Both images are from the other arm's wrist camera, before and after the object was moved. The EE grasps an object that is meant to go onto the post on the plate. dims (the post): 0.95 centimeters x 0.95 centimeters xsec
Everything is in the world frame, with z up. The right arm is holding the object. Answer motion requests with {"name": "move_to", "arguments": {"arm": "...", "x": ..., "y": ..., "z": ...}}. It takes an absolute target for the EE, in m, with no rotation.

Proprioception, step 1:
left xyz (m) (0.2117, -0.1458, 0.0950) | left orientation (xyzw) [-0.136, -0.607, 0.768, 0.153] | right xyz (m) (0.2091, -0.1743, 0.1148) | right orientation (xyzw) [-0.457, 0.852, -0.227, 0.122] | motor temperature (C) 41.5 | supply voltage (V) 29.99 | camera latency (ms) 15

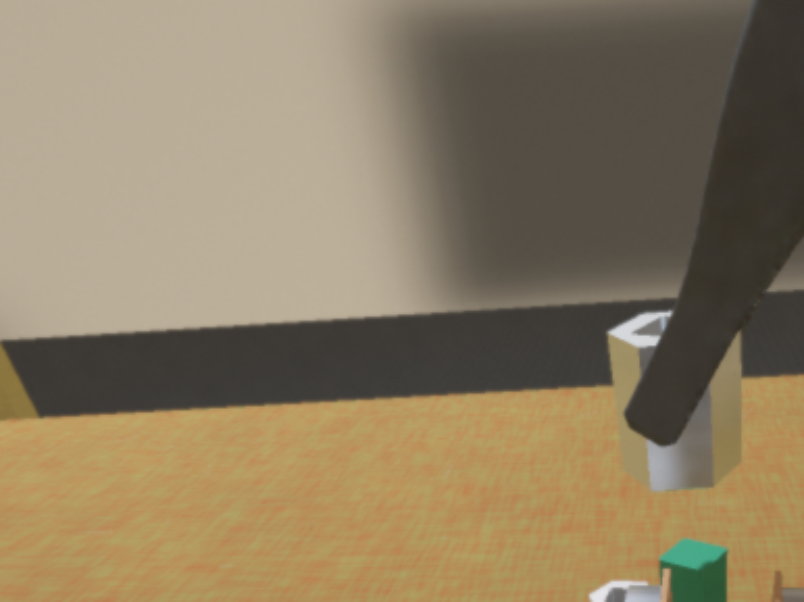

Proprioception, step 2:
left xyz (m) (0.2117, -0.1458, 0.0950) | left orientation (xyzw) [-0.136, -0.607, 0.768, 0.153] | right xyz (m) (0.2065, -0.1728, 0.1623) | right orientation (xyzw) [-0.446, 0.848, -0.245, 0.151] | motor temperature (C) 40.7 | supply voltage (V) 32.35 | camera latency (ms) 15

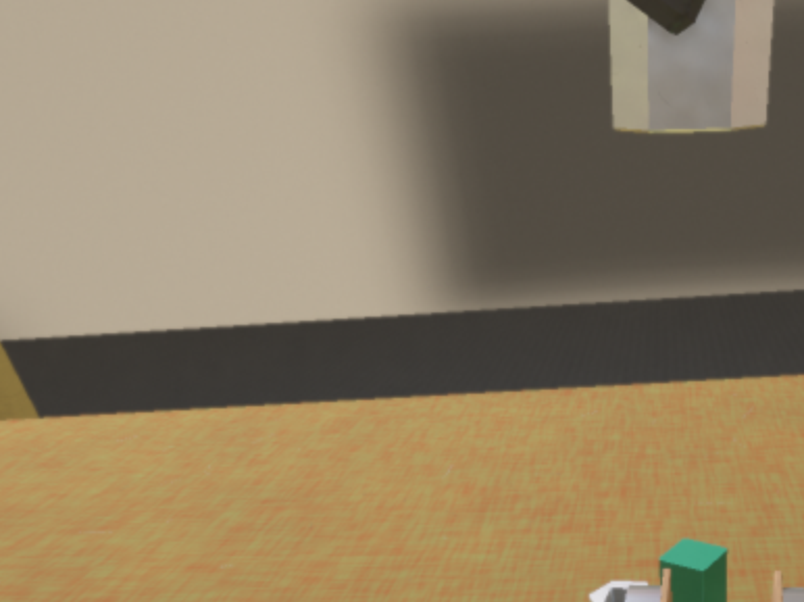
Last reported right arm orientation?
[-0.446, 0.848, -0.245, 0.151]
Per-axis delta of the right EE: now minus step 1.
(-0.0026, 0.0015, 0.0475)
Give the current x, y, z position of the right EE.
(0.2065, -0.1728, 0.1623)
